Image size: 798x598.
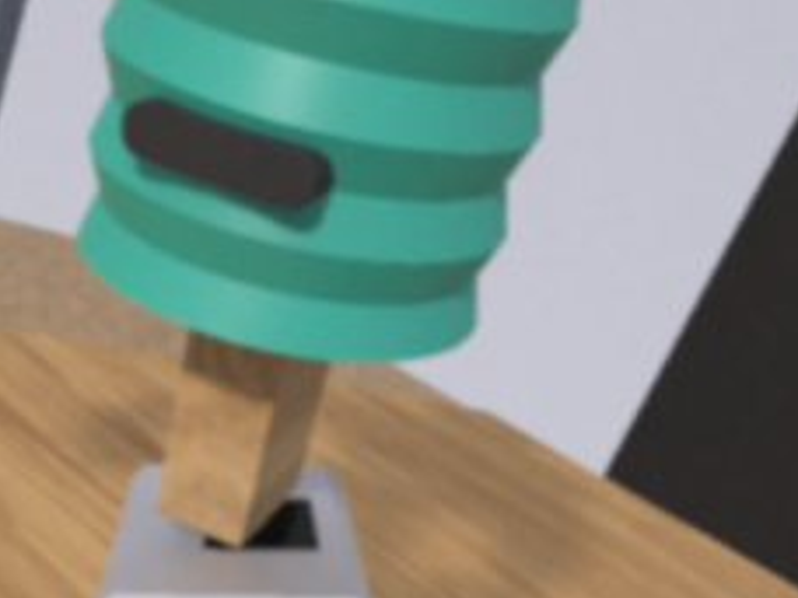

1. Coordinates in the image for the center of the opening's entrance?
(260, 522)

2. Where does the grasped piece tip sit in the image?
(228, 501)

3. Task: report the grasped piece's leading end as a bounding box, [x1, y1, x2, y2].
[159, 461, 293, 547]

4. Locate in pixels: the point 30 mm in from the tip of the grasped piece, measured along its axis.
(308, 148)

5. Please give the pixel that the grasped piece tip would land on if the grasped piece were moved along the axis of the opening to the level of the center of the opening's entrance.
(228, 522)

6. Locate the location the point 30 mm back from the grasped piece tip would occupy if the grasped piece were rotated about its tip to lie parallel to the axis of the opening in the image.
(233, 127)

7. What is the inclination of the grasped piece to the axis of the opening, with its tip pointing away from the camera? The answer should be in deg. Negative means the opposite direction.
+13

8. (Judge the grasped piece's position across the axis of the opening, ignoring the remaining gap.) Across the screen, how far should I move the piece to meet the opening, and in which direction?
2.9 mm to the right

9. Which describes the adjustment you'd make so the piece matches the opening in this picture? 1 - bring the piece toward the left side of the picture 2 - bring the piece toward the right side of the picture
2

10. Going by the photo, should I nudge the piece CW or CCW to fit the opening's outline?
Nudge it 23° CCW.

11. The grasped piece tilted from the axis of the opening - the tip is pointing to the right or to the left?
left

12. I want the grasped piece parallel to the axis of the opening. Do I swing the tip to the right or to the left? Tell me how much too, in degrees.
right, 11°
